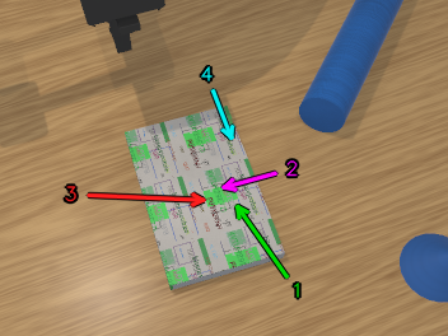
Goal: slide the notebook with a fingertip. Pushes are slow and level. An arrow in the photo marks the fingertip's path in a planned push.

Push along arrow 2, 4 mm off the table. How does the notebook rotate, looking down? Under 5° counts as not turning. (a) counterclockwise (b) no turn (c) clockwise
b
